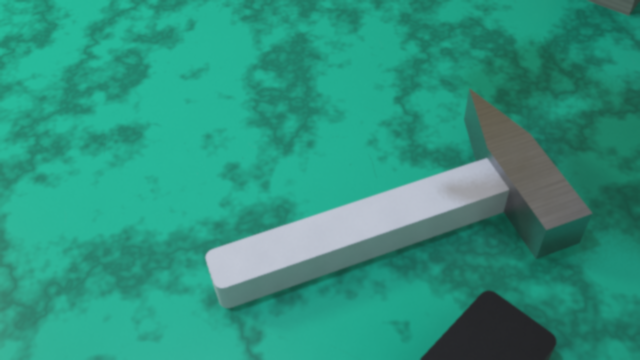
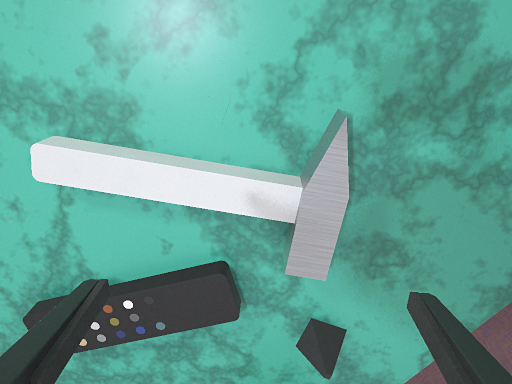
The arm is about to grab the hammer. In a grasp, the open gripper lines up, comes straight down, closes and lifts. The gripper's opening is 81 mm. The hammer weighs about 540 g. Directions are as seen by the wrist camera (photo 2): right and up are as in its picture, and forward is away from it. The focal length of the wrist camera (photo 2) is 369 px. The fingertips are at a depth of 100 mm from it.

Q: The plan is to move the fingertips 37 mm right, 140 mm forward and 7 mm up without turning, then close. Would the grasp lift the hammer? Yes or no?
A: Yes
